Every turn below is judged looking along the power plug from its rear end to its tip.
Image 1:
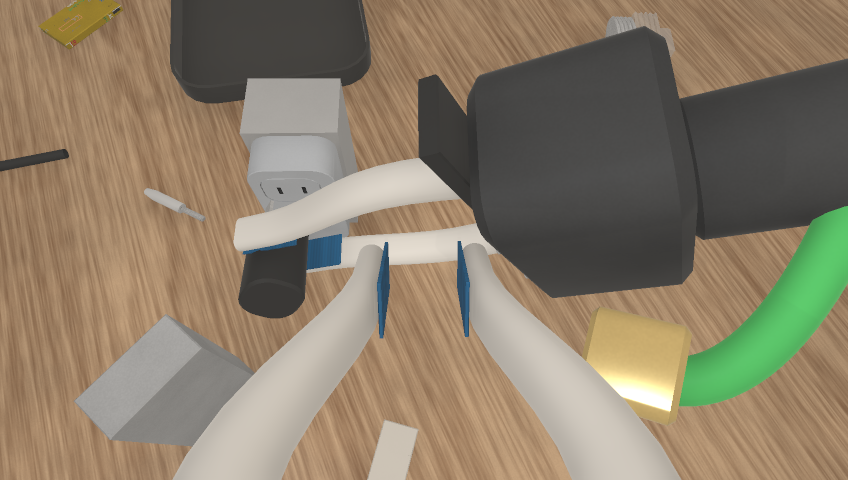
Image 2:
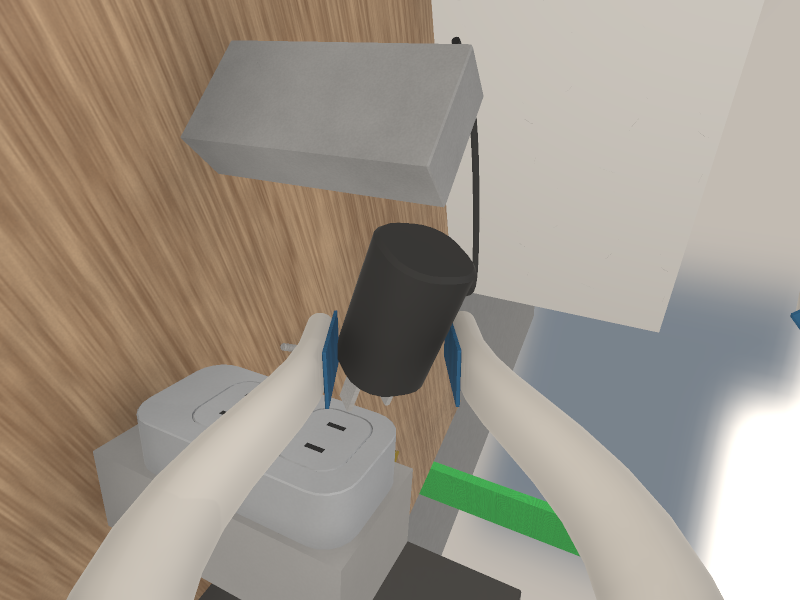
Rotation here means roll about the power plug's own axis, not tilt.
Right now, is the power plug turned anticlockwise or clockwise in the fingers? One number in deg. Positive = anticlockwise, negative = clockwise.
25
